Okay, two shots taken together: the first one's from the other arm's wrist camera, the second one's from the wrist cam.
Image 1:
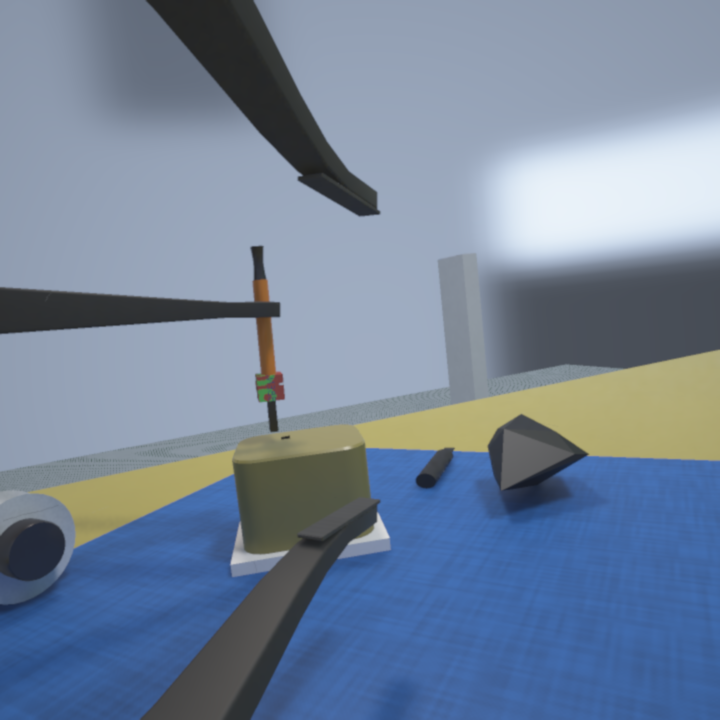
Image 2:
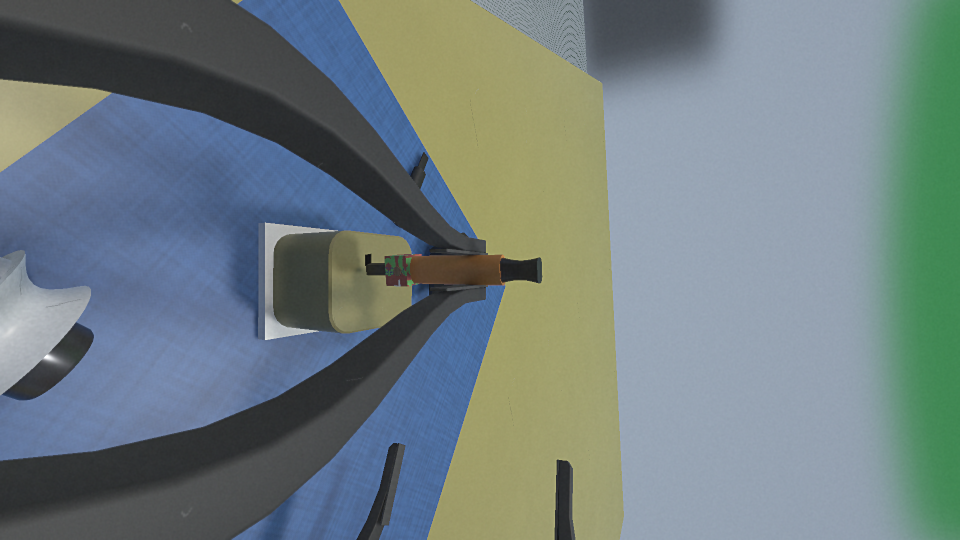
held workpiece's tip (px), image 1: (273, 430)
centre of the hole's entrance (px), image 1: (285, 437)
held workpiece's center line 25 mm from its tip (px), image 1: (267, 365)
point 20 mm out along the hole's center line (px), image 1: (279, 386)
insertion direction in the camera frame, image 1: [0.11, 0.99, 0.10]
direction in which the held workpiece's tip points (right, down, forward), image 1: [0.08, 0.99, 0.09]
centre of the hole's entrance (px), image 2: (368, 260)
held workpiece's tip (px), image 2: (368, 269)
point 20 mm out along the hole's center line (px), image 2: (407, 259)
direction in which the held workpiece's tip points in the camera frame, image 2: [-0.89, 0.00, 0.45]
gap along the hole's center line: 4.0 mm
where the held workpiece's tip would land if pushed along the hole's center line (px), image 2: (361, 269)
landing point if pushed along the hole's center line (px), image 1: (275, 441)
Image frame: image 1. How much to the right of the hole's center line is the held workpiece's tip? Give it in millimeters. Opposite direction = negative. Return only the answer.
-4.0
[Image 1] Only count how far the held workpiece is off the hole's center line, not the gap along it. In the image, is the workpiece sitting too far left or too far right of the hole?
Left
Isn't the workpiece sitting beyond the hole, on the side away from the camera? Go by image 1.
No
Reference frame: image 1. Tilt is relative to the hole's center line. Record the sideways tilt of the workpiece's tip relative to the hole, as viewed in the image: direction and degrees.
Left, 1.8°
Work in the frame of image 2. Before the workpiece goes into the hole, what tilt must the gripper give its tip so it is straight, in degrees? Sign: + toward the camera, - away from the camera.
-1.8°
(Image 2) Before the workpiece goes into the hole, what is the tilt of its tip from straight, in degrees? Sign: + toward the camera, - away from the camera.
+1.8°
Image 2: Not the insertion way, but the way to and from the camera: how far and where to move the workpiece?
3.9 mm farther from the camera
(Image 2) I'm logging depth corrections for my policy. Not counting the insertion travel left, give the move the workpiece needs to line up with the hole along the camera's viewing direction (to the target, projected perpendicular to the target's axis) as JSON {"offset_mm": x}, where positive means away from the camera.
{"offset_mm": 3.9}
